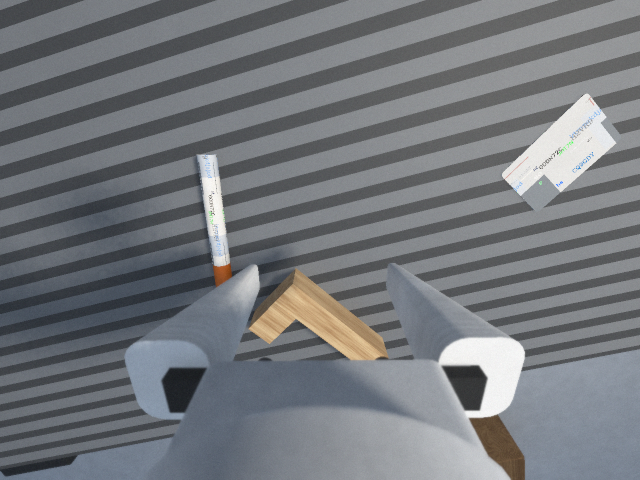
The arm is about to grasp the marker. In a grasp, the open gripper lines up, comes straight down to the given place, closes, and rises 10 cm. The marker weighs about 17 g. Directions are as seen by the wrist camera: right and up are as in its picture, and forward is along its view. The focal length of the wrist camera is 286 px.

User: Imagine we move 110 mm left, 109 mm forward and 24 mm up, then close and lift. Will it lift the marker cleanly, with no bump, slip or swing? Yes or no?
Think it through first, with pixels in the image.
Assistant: Open fingertips: (167, 236) and (243, 236)
Their height above the table: 4 mm
Way in: clear.
The fingers overlap it by 12 mm from their tips.
Width at the pads: 15 mm
Once gripped, the pads press on it head-on.
Weight: about 17 g
Center of mass: (217, 233), 4 mm horizontally from the middle of where it's gripped
The pads can hold that.
Answer: Yes

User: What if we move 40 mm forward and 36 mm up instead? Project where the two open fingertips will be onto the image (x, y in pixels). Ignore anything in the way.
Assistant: (270, 219) and (373, 217)

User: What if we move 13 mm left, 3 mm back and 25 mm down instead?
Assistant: (234, 322) and (364, 321)
